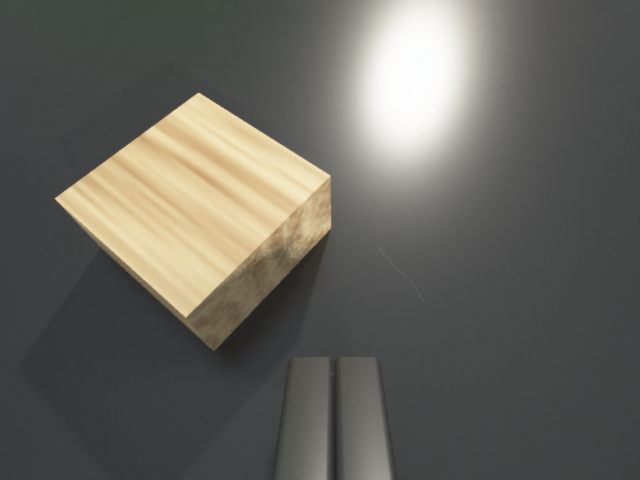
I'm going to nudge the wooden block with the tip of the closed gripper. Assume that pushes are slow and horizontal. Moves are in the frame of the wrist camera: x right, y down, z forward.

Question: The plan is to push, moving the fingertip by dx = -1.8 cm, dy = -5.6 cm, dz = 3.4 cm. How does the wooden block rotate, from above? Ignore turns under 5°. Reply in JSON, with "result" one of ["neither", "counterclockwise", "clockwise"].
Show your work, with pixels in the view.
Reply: The push goes from [334, 376] to [274, 171].
In the view, it goes mostly up.
The center of mass is at [205, 214]. Projected to the push's height, it's at [210, 225].
The push's line passes right of the center of mass.
Pushing up, right of the center of mass, turns it counterclockwise.
Answer: {"result": "counterclockwise"}

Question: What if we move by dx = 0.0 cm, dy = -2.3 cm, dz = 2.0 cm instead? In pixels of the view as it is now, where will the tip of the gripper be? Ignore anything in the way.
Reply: [331, 276]
